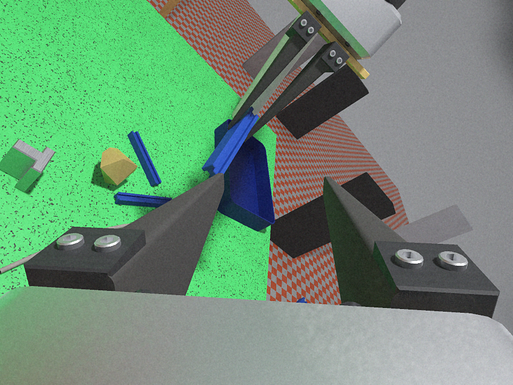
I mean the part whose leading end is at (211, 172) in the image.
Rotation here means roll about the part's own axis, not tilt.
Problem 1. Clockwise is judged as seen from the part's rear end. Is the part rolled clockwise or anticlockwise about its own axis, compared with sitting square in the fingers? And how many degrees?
17° anticlockwise
